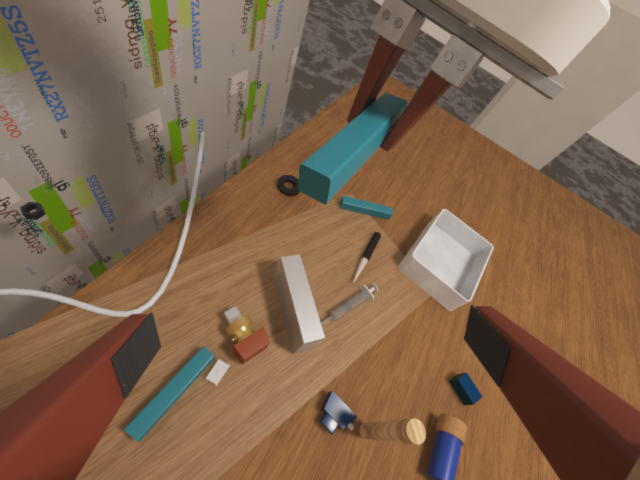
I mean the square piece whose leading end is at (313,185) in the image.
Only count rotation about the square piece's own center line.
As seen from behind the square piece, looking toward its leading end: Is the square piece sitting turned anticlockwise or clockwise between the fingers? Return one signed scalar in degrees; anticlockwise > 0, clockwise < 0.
-12
